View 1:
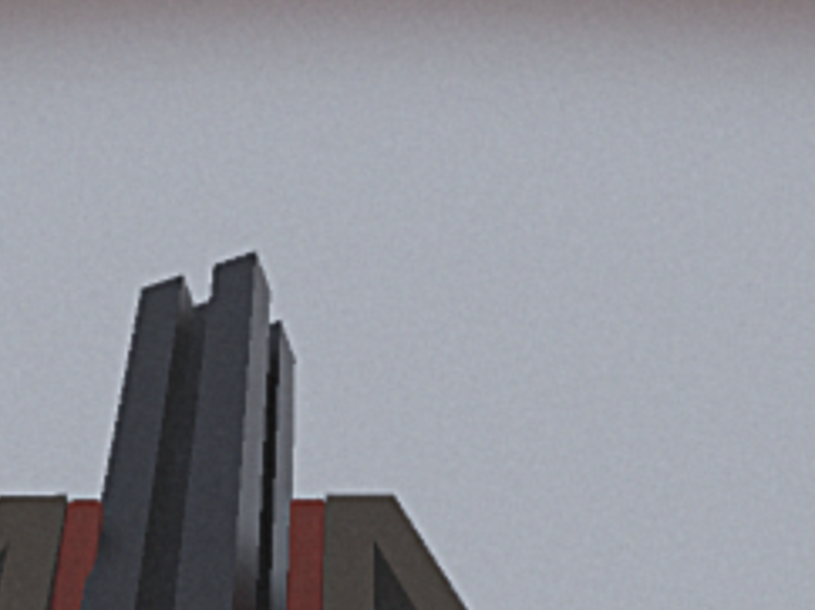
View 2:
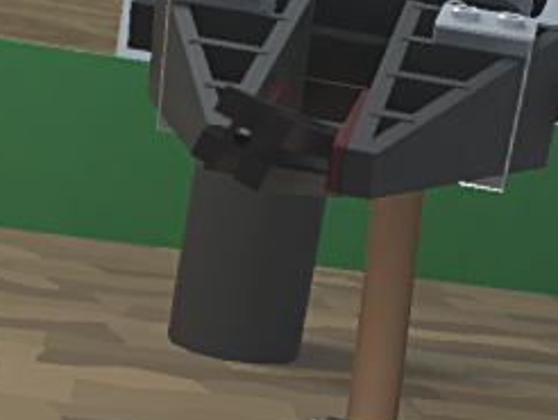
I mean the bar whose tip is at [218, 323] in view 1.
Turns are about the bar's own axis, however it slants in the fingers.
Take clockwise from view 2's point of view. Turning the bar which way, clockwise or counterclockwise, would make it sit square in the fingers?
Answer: Counterclockwise
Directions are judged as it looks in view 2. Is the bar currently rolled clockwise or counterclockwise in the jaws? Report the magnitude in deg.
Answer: Clockwise, 18 degrees
